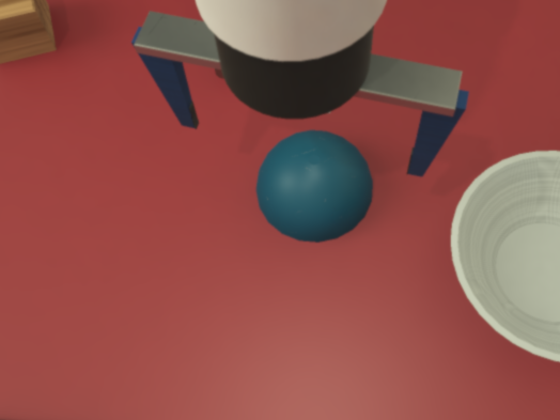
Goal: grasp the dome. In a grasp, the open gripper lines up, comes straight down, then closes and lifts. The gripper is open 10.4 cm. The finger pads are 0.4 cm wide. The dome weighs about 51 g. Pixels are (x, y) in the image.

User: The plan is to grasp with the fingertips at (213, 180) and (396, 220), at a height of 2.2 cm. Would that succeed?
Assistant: No
